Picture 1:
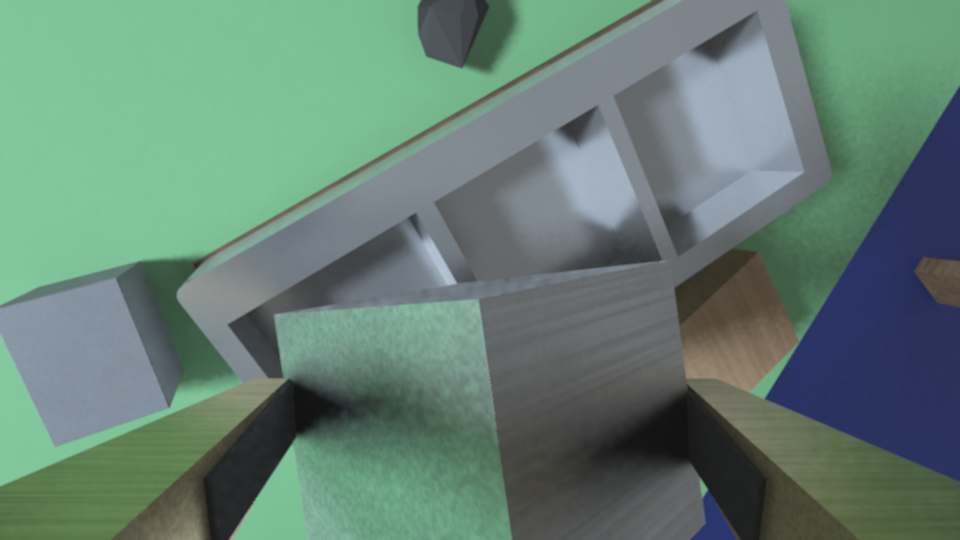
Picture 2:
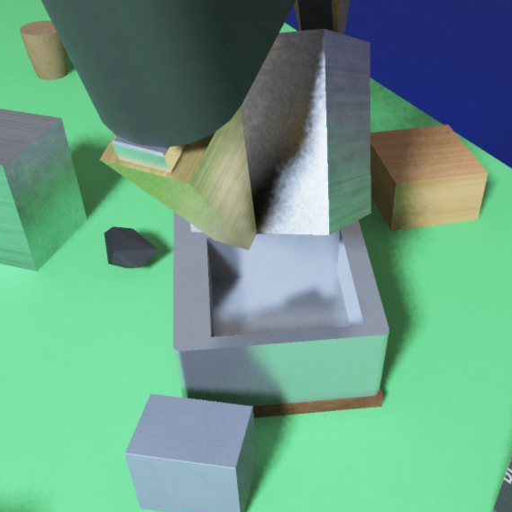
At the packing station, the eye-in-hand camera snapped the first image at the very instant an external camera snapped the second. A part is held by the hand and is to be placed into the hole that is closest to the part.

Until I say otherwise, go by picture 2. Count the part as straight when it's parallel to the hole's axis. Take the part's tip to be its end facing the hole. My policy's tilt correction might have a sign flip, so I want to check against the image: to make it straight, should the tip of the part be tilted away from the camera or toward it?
The tip should be tilted away from the camera.
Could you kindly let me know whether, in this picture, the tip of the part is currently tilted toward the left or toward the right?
The tip is tilted toward the right.
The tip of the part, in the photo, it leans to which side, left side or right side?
right
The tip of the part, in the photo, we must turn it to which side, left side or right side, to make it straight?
left
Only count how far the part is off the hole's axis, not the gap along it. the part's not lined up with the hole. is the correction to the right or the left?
to the left
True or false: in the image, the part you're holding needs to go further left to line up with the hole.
True
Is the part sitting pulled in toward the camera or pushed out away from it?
Pulled in toward the camera, 2 mm.
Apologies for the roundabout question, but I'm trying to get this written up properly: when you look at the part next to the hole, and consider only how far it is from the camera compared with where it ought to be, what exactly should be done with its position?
Move it farther from the camera
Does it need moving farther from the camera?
Yes.
